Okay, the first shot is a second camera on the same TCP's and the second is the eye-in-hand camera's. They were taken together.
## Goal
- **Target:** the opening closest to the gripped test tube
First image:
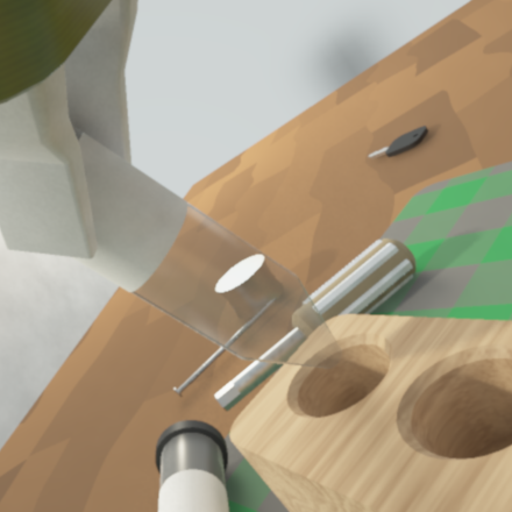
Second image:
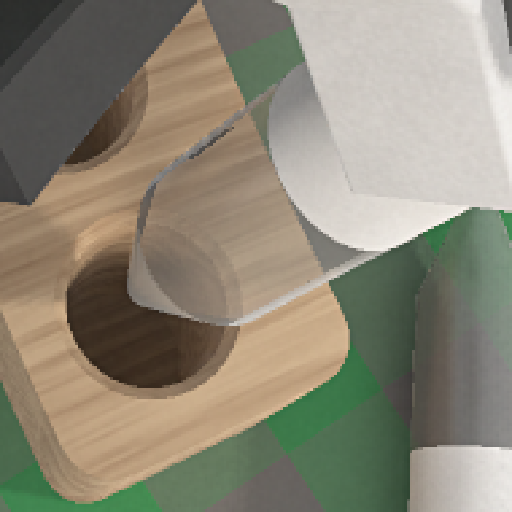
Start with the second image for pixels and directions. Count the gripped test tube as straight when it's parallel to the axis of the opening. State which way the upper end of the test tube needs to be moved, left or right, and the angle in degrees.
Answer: Left, 18 degrees

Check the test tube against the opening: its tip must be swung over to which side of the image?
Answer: Right

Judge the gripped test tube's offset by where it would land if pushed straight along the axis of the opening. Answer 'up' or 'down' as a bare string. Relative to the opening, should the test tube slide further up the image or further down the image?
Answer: down

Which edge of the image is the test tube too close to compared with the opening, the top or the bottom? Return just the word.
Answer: top

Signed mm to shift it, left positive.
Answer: -1.6 mm

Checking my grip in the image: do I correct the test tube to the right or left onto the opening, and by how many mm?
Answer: Right, 1.6 mm

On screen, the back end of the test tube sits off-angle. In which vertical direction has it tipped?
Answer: Up

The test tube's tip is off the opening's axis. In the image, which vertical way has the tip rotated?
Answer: Down

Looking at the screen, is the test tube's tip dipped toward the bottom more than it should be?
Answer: Yes
